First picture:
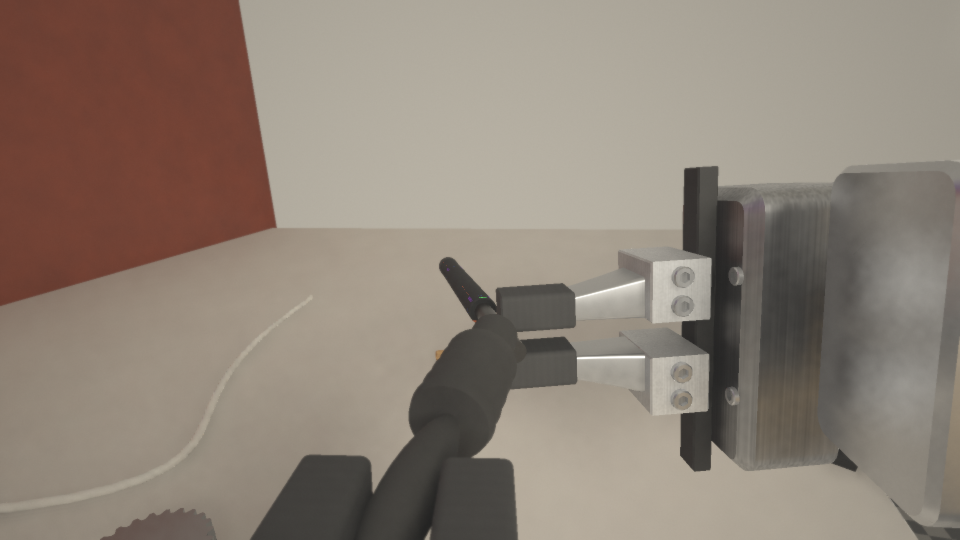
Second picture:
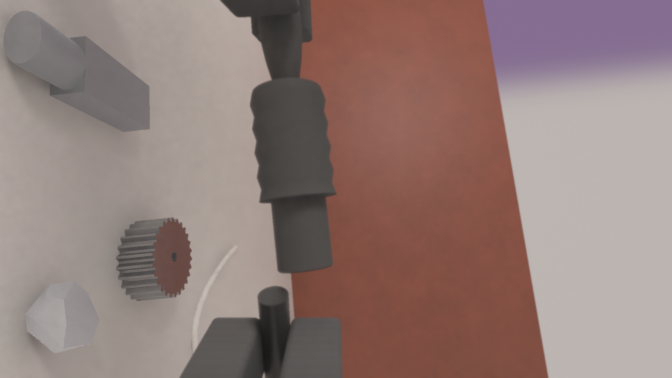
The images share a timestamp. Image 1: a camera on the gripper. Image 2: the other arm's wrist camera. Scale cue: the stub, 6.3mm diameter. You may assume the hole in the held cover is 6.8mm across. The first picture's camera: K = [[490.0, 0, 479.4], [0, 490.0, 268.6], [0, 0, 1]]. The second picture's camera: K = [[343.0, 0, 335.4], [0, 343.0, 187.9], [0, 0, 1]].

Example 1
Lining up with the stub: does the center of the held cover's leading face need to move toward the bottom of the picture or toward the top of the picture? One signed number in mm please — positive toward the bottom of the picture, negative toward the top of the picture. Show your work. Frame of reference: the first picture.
Leading end at (495, 335), stub at (515, 352)
Gap along the axis ≈ 2.6 mm
Pushed straight on, it lands at (492, 332)
Its miss has a component of 21.3 px toward the top of the picture
Scale that way ≈ 3.62 px/mm
Offset = 21.3 / 3.62 = 5.9 mm
So: 5.9
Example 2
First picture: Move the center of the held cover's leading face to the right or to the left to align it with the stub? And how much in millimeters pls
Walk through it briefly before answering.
Leading end at (495, 335), stub at (515, 352)
Gap along the axis ≈ 2.6 mm
Pushed straight on, it lands at (492, 332)
Its miss has a component of 22.5 px to the left
Scale that way ≈ 3.66 px/mm
Offset = 22.5 / 3.66 = 6.1 mm
So: 6.1 mm right
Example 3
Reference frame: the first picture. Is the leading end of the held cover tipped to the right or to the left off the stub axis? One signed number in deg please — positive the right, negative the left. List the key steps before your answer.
Leading end at (495, 335)
50 mm back along its center line: (428, 460)
If it were straight, that would be at (560, 424)
The difference has a component of 126.0 px to the left
At about 6.04 px/mm, that's 126.0 / 6.04 = 20.9 mm
Its back end leans asin(20.9 / 50) = 25° that way, so its leading end points to the right
So: 25
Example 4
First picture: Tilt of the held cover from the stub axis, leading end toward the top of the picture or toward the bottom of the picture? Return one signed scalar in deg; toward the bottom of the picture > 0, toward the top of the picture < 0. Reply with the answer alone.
-8
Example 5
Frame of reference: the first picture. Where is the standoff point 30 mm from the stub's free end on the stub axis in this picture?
(551, 398)
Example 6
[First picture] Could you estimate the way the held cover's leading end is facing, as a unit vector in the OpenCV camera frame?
[0.25, -0.29, 0.92]
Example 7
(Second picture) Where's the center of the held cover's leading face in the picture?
(305, 268)
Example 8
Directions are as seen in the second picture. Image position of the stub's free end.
(273, 295)
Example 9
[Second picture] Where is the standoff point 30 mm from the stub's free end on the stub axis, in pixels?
(262, 150)
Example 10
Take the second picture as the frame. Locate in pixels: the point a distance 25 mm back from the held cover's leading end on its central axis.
(293, 155)
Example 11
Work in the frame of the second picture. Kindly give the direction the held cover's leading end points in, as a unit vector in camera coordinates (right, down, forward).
[0.12, 0.99, -0.10]
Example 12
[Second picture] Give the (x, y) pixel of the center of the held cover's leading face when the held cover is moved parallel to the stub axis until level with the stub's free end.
(306, 278)
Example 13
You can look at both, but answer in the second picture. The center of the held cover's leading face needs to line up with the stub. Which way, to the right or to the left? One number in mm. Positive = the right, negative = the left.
-7.1
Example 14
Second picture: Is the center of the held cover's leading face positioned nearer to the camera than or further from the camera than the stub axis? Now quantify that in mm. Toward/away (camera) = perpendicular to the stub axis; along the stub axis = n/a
4.8 mm further
